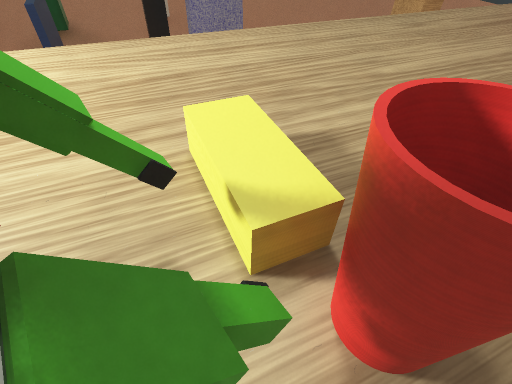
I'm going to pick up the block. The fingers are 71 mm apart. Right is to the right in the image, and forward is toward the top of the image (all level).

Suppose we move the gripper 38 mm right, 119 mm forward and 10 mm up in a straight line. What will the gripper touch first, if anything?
Nothing
